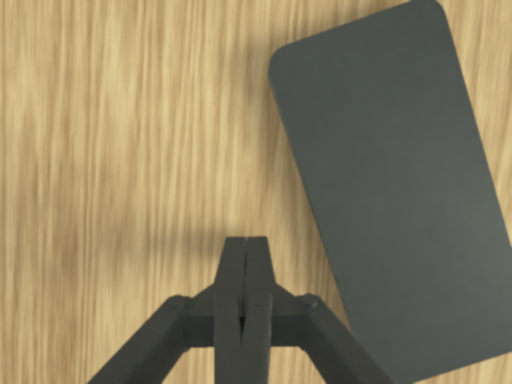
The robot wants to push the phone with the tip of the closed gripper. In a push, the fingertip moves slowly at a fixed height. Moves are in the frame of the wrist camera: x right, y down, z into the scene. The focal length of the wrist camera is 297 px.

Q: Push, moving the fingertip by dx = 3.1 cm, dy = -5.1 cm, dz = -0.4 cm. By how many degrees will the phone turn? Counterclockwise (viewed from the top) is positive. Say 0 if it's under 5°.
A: -17

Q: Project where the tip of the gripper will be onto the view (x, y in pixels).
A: (320, 129)

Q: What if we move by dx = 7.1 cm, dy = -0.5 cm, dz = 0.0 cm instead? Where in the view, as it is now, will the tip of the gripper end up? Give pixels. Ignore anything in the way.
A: (412, 238)
